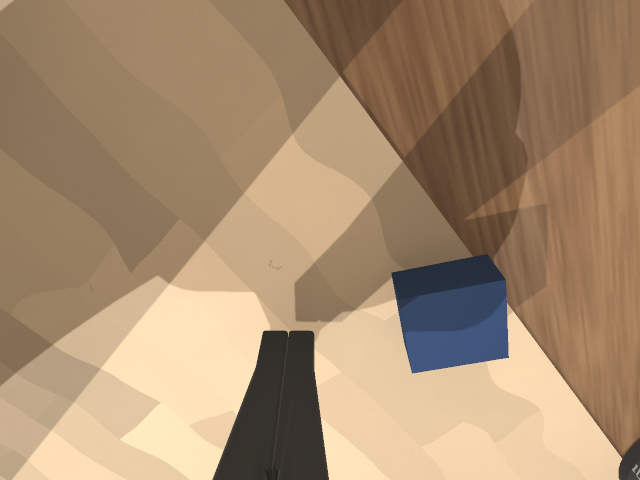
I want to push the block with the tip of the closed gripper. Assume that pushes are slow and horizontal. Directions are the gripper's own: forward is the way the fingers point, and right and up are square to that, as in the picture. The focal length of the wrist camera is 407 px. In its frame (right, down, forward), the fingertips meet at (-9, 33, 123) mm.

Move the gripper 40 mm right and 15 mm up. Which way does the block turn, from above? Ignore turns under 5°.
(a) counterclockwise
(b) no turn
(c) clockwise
c

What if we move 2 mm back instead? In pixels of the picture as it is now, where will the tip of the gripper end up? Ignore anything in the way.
(288, 352)
